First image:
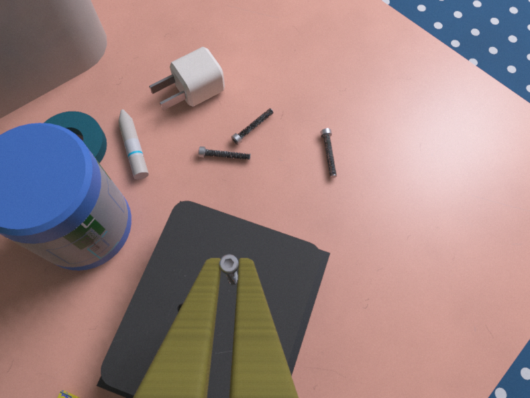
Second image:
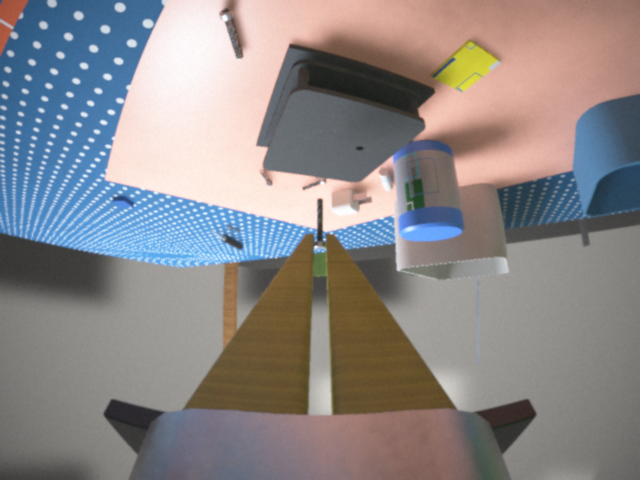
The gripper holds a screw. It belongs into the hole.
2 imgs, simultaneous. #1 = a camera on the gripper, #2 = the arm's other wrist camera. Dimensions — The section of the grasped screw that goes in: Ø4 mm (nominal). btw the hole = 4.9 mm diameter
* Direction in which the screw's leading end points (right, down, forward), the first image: [-0.01, 0.36, 0.93]
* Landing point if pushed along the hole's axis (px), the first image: [236, 293]
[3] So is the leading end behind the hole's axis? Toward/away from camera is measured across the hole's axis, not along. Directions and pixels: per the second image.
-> Yes
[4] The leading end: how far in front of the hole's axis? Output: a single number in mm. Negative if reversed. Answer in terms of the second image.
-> -5.3
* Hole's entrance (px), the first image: [182, 309]
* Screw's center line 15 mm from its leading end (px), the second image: [320, 224]
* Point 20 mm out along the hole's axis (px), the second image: [361, 178]
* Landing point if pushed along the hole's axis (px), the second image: [320, 153]
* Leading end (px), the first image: [233, 280]
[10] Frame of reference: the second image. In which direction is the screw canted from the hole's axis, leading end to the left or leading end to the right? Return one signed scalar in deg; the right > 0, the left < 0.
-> 0
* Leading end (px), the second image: [320, 199]
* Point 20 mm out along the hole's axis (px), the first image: [175, 302]
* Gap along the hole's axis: 30.0 mm
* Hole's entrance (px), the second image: [359, 148]
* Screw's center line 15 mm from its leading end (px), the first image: [231, 271]
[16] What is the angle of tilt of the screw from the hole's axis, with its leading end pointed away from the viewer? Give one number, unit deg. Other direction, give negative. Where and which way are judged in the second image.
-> 0
